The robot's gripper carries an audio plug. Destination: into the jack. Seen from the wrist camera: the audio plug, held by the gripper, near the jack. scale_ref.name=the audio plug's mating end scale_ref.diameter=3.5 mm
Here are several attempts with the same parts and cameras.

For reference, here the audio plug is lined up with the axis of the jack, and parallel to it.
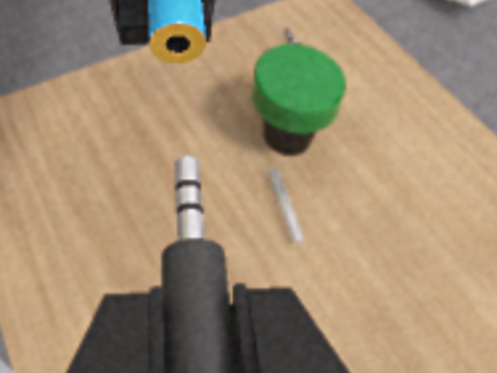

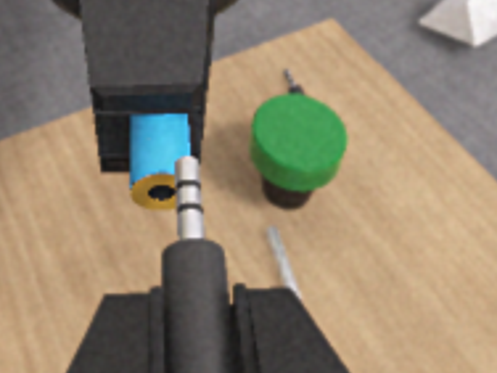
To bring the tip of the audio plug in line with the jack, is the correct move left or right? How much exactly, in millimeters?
left, 3.8 mm

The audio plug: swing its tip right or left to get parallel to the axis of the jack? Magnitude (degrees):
0 degrees

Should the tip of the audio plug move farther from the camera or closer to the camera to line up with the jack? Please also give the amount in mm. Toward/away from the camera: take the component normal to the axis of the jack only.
farther, 9.3 mm
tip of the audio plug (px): (186, 161)
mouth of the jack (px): (161, 192)
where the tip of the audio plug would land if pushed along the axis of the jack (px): (185, 153)

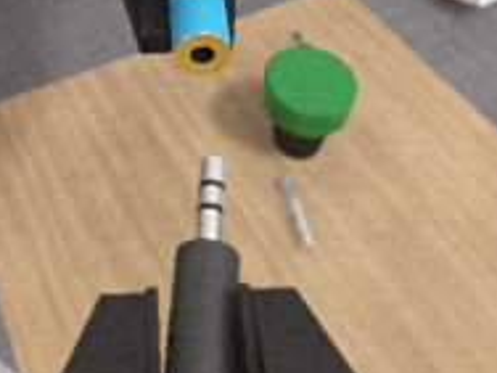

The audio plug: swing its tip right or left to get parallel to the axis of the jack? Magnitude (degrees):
left, 8 degrees

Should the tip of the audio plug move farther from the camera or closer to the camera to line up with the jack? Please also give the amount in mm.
closer, 1.2 mm
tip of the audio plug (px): (213, 160)
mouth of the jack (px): (202, 55)
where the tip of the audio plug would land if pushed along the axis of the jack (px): (202, 60)

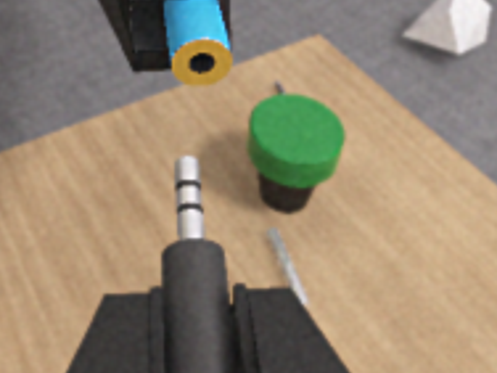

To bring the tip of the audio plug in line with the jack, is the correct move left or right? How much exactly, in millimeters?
right, 4.7 mm

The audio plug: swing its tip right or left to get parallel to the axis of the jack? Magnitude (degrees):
left, 3 degrees

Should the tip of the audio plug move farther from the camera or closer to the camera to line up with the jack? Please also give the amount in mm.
closer, 4.8 mm
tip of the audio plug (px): (186, 161)
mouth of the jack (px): (201, 63)
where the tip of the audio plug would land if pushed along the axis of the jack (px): (176, 90)

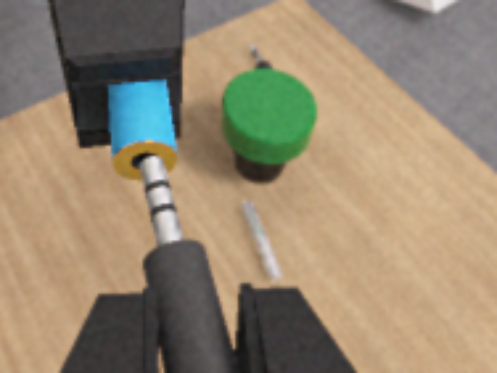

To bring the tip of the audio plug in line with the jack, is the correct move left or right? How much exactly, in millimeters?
left, 0.8 mm

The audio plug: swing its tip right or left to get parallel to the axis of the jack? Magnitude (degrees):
right, 6 degrees

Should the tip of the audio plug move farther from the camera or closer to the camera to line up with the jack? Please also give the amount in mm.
farther, 3.7 mm
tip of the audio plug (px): (150, 161)
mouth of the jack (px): (145, 161)
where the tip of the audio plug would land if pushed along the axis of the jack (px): (148, 144)

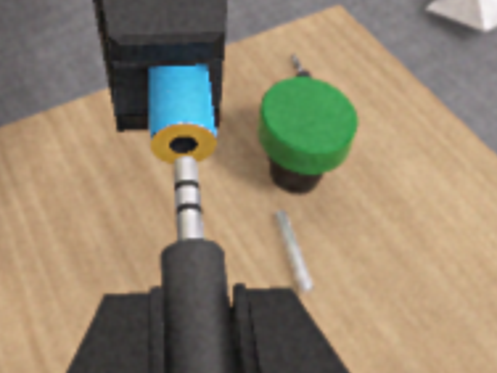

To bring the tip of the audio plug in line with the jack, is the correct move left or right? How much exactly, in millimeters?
0.0 mm

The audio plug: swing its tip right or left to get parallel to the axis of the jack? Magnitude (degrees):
right, 1 degree

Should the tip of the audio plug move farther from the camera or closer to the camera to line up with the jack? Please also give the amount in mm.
farther, 0.1 mm
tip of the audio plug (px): (184, 161)
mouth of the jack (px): (183, 144)
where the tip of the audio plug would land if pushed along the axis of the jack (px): (183, 144)

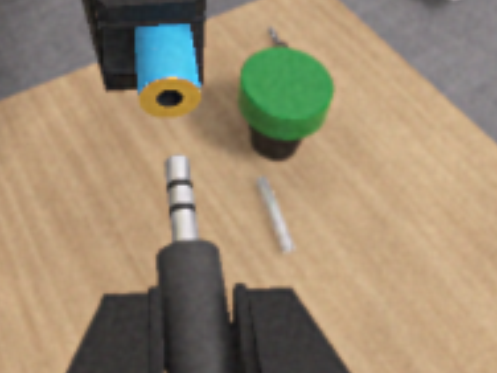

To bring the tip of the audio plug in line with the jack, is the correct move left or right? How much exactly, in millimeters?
0.0 mm

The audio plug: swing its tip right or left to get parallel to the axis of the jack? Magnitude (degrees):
0 degrees

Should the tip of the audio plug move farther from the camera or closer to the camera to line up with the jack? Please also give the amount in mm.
0.0 mm
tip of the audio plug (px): (176, 159)
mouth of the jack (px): (169, 98)
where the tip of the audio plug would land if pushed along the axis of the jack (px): (169, 98)

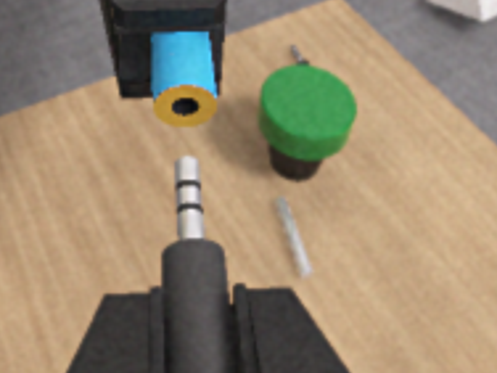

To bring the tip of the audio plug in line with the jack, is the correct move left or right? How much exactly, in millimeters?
right, 0.4 mm

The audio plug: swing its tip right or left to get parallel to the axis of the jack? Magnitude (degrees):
0 degrees

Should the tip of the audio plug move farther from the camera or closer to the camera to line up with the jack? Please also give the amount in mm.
closer, 1.8 mm
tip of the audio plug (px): (186, 161)
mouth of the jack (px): (185, 106)
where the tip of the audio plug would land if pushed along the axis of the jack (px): (182, 114)
